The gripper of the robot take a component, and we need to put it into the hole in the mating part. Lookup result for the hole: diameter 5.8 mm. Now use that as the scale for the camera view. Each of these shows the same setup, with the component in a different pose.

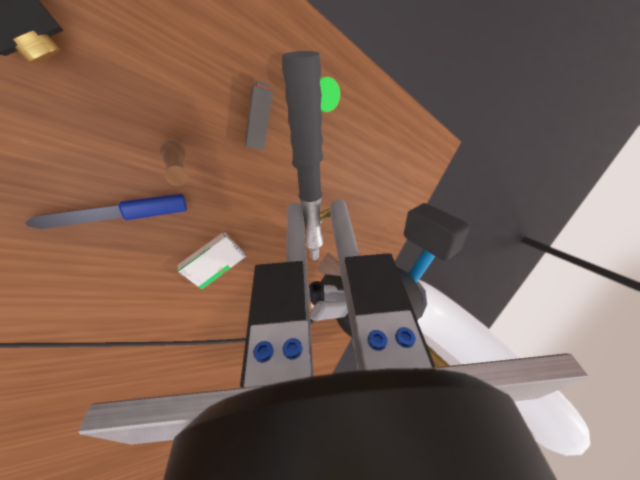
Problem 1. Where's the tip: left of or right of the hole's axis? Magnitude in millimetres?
0.0 mm

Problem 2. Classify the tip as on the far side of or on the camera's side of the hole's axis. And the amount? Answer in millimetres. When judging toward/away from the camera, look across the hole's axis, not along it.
0.0 mm
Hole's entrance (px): [316, 287]
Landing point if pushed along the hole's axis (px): [316, 287]

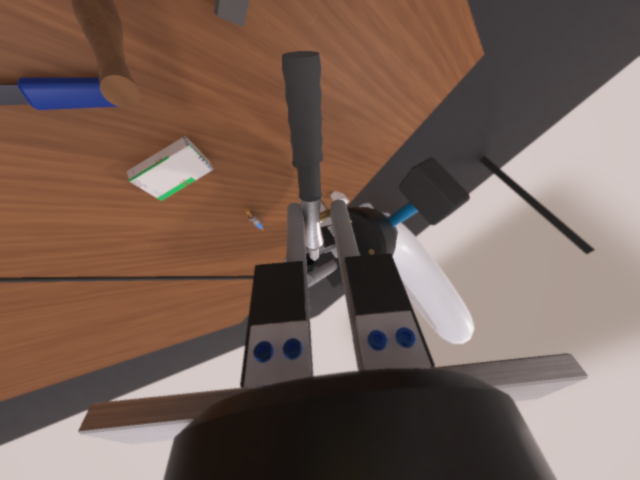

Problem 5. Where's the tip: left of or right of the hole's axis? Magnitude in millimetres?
Right, 1.2 mm

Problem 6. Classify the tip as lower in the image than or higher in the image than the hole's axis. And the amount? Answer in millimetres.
Lower, 1.4 mm
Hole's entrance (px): [310, 260]
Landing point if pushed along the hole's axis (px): [312, 262]
